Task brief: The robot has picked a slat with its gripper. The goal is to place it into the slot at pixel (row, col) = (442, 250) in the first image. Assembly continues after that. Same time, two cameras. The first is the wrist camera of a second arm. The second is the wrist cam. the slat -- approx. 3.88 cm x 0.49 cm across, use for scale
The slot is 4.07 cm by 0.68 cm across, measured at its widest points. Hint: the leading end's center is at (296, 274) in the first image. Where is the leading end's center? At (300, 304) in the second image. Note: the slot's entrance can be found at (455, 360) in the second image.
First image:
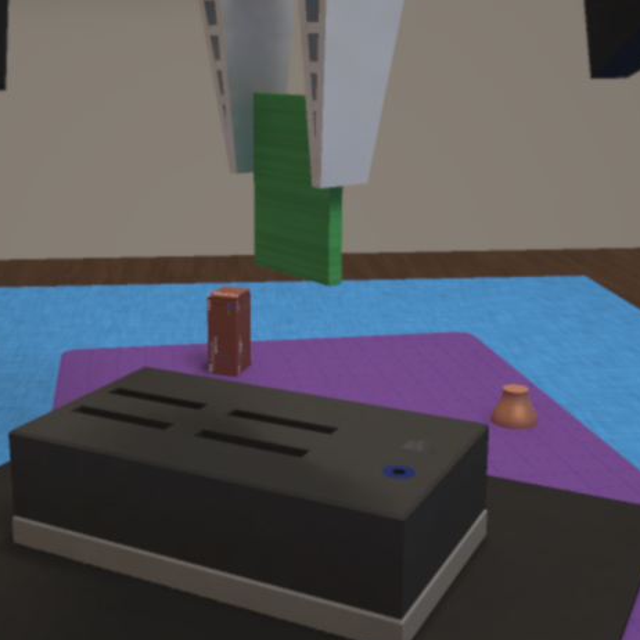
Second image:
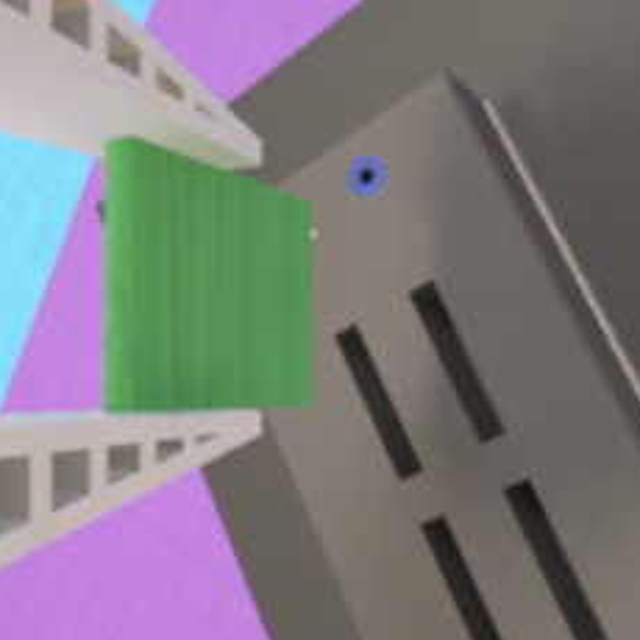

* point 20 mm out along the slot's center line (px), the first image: (249, 384)
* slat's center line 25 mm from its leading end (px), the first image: (296, 195)
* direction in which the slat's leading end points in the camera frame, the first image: [0.01, 0.97, 0.24]
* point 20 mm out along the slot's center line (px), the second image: (426, 359)
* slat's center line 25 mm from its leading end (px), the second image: (231, 293)
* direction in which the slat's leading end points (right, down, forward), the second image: [0.52, 0.00, 0.85]
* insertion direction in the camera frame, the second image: [0.52, 0.00, 0.85]
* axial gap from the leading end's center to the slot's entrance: 57.2 mm
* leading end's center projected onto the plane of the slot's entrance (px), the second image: (409, 321)
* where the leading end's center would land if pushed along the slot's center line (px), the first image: (295, 443)
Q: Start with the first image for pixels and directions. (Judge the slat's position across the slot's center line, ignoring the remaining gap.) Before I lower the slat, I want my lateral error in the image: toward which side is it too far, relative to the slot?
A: The right.
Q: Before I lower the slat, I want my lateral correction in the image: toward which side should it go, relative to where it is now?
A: The left.
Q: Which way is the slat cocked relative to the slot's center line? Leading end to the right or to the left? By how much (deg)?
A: 0°
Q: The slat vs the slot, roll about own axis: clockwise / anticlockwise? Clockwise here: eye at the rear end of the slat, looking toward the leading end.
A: clockwise
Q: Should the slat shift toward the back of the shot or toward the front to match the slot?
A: Toward the back
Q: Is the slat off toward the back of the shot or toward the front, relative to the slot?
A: Toward the front
